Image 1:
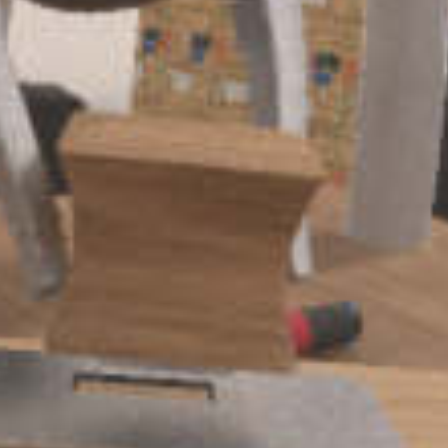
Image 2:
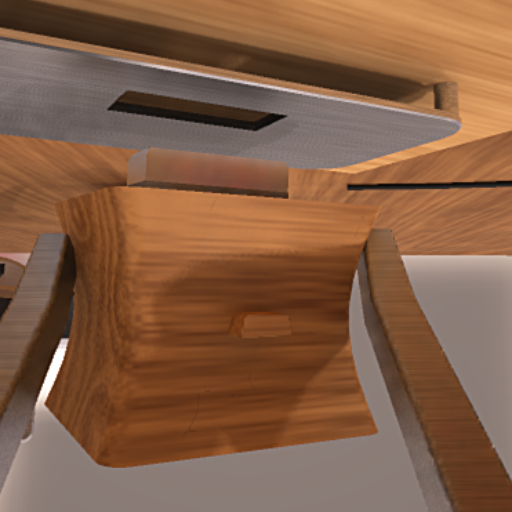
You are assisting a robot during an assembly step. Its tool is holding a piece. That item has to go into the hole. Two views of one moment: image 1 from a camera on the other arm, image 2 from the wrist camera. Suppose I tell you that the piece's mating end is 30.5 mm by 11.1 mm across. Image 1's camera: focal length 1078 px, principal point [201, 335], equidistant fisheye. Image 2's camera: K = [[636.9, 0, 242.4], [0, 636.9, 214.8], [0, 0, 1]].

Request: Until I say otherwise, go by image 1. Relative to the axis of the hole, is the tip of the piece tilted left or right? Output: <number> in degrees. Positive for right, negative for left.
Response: -1
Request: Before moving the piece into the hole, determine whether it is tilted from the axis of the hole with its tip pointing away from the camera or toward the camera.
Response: Away
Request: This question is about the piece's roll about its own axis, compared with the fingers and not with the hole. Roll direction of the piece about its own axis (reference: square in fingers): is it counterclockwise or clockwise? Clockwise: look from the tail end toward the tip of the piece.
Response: Clockwise
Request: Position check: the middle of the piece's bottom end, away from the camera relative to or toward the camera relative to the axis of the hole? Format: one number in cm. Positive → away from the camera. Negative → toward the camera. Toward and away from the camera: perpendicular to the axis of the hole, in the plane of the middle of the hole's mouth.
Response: -0.39
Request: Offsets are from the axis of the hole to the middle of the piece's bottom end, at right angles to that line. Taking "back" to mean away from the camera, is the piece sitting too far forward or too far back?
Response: too far forward
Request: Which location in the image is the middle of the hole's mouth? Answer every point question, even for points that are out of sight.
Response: [143, 386]
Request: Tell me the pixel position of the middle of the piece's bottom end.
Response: [165, 362]
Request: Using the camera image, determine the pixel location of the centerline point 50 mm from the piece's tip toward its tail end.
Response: [189, 144]
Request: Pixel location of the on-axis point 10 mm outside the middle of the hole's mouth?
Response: [146, 345]
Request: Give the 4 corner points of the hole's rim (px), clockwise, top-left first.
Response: [78, 373], [208, 383], [211, 400], [75, 390]
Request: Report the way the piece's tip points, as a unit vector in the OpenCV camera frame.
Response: [-0.11, 0.93, 0.36]
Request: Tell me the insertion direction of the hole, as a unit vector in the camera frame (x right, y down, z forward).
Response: [-0.10, 0.95, 0.30]
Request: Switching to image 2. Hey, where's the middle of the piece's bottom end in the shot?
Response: [209, 158]
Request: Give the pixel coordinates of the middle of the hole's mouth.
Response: [198, 112]
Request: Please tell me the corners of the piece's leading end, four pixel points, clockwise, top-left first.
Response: [132, 154], [150, 147], [284, 161], [259, 167]
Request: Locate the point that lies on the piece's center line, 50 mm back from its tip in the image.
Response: [202, 410]
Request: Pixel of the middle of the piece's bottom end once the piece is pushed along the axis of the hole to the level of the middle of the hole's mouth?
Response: [210, 120]
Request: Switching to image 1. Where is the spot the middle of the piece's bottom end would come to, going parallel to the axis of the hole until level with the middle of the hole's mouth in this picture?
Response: [162, 394]
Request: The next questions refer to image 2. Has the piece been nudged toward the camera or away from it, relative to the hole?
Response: Away from it
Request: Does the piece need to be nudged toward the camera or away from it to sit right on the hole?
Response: Toward it
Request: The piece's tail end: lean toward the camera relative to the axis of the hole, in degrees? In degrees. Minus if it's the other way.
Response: -4
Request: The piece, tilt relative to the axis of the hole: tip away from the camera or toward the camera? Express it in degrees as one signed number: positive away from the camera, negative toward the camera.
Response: -4
